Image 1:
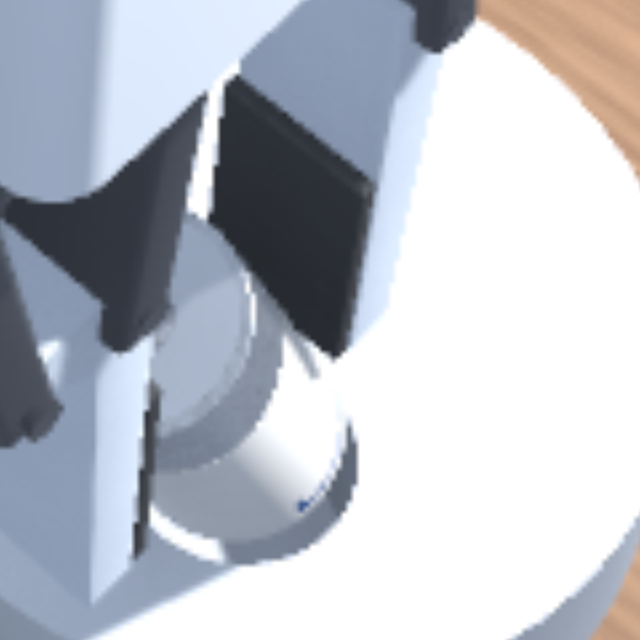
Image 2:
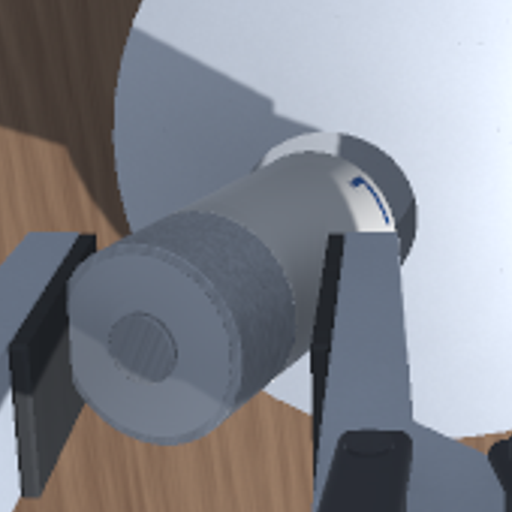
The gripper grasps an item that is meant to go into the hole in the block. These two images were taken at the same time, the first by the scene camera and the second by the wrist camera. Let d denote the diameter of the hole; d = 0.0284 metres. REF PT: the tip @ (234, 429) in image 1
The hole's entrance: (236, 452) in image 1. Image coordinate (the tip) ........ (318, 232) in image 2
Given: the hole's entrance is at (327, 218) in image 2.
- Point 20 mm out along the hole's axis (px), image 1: (247, 369)
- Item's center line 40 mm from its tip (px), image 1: (154, 341)
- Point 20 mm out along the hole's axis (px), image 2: (320, 264)
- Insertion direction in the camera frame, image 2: [0.00, -0.29, 0.96]
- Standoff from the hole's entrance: 6.9 mm
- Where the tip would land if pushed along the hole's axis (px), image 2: (321, 217)
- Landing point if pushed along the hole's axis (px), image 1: (230, 457)
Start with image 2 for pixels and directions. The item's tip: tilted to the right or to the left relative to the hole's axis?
Right
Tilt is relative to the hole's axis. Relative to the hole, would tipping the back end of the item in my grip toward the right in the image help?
Yes
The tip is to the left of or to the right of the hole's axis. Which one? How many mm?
Left, 1.0 mm
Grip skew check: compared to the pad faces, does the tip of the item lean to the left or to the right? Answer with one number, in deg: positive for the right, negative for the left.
21.2
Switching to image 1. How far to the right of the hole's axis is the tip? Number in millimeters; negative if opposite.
-0.6
